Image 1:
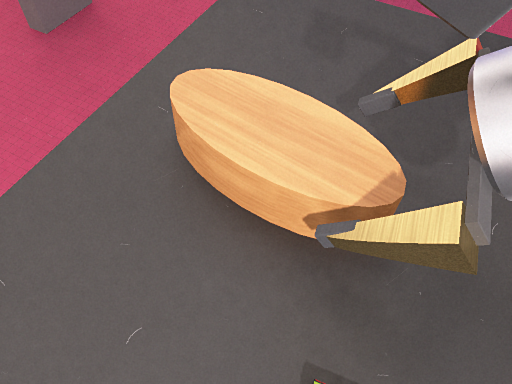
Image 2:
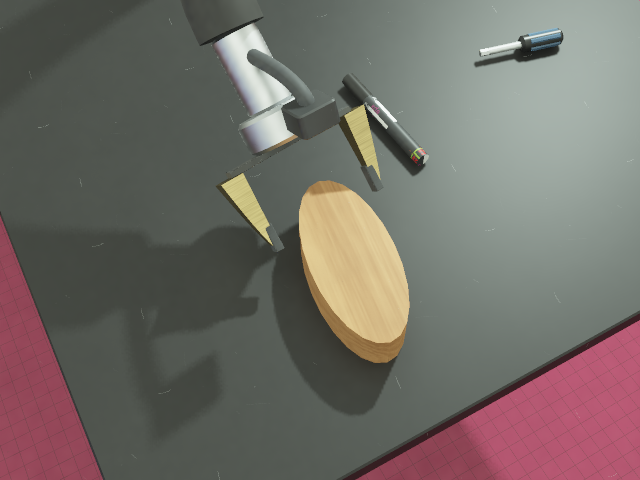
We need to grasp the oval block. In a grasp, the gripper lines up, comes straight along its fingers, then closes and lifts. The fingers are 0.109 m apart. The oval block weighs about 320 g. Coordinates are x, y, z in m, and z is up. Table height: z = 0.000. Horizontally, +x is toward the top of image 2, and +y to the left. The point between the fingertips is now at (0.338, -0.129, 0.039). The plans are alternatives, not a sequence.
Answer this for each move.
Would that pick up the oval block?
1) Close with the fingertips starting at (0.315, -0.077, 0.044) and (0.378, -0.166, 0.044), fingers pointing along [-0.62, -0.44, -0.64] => No
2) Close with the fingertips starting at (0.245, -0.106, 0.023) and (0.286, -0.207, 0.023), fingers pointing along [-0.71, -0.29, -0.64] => Yes
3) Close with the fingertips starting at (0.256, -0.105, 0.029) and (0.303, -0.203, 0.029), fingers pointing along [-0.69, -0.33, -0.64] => Yes
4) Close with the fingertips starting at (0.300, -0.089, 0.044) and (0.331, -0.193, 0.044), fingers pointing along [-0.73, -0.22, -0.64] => Yes
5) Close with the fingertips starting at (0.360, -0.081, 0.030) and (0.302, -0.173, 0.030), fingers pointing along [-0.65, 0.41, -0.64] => No
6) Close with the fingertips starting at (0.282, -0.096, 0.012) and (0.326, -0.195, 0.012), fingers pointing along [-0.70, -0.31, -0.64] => Yes
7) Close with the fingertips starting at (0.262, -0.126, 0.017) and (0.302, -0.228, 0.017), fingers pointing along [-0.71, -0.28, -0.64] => No
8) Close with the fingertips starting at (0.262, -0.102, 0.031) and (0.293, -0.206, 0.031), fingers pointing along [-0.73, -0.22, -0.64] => Yes
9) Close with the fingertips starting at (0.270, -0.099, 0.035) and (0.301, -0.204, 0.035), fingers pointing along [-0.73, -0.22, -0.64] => Yes
